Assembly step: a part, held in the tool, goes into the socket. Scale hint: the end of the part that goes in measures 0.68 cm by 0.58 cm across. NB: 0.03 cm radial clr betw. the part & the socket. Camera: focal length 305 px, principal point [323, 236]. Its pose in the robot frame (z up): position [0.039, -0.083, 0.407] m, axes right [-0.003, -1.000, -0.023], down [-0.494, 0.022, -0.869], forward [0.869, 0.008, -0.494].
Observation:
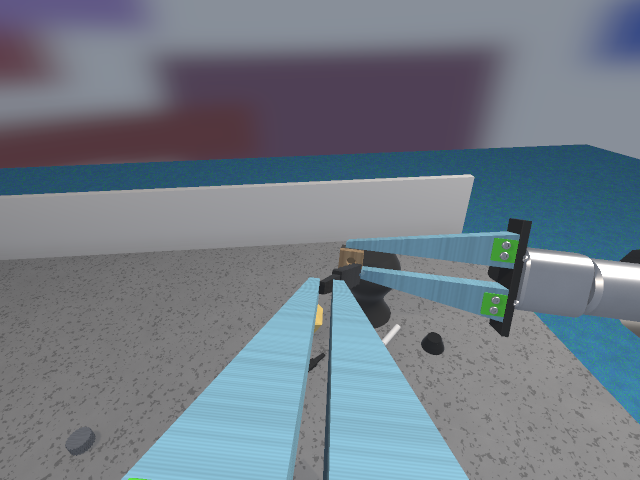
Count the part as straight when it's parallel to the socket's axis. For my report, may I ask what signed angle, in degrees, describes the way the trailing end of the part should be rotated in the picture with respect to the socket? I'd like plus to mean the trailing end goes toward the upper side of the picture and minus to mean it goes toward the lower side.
-7°
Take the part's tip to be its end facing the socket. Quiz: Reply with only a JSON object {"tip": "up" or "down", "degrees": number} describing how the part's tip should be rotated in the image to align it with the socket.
{"tip": "up", "degrees": 7}
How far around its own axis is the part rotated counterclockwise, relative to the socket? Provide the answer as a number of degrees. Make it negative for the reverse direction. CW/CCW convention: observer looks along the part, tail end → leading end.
+1
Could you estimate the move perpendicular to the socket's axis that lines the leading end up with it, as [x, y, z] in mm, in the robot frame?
[1.0, 6.8, 0.2]
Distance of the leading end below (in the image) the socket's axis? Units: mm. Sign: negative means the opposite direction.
+0.4
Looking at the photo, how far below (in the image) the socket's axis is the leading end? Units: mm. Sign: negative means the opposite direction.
+0.4
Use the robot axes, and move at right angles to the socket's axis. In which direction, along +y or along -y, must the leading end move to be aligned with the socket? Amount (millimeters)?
6.8 mm +y
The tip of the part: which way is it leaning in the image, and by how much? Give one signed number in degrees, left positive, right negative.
-15°
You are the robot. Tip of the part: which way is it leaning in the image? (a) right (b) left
a
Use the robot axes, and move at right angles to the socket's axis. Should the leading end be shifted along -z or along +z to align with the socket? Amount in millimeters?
0.2 mm +z
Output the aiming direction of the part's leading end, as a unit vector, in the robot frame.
[0.81, -0.37, -0.46]
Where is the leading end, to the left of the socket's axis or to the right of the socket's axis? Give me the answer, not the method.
Right
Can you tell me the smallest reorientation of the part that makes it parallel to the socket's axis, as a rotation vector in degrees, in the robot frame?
[5, -7, 14]
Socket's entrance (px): [350, 261]
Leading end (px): [359, 272]
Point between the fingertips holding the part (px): [325, 290]
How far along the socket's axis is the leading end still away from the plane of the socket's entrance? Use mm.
Hard to tell when looking along the axis: probably 13 to 38 mm. A side view would help.
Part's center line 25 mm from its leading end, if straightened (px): [358, 283]
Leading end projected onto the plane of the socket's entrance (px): [359, 262]
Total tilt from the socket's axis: 16°
